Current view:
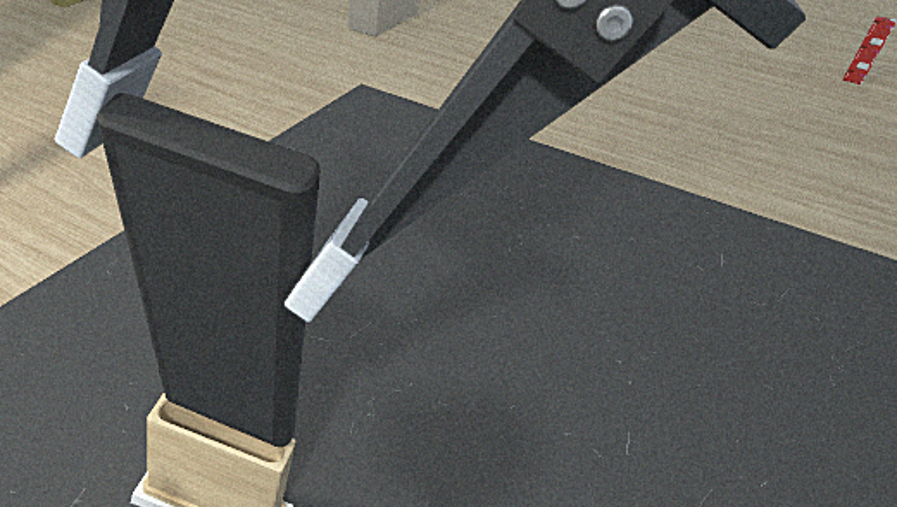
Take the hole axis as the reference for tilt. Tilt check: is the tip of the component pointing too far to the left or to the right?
right

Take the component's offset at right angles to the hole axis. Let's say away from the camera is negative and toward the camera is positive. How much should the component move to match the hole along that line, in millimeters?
-3.6 mm

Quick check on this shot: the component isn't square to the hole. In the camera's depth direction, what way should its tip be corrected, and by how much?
Toward the camera, 14°

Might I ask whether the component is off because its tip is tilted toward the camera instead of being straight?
No

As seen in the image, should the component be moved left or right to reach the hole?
Left

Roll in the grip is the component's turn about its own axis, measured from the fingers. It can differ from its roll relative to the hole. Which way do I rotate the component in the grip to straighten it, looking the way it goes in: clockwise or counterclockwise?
clockwise

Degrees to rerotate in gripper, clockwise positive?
+6°

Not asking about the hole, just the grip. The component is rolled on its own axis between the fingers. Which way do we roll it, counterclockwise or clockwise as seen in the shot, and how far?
Clockwise, 6°
